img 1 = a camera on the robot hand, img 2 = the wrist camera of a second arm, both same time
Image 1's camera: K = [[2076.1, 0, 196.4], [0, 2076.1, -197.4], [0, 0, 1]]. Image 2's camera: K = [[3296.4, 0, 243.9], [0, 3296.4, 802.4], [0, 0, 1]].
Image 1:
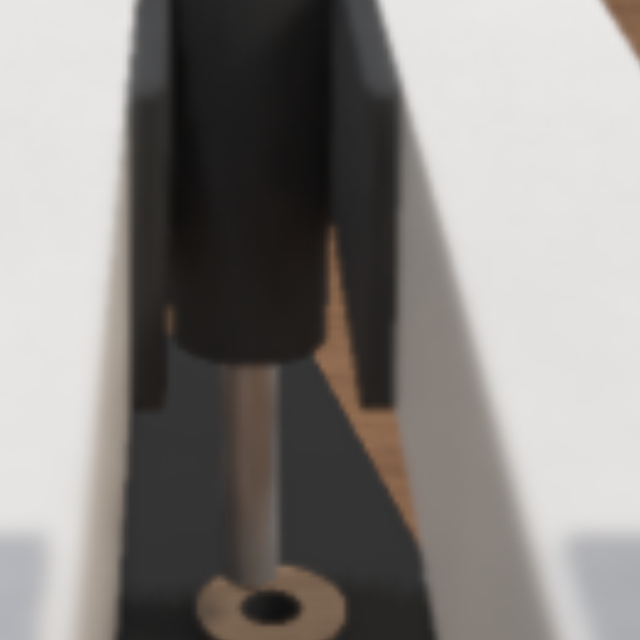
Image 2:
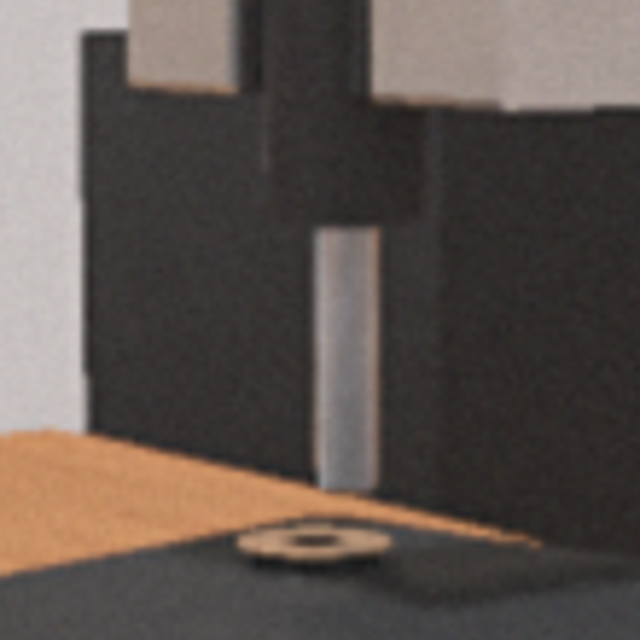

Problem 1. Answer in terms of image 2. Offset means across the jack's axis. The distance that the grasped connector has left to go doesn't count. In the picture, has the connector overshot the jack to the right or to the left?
It has overshot to the right.
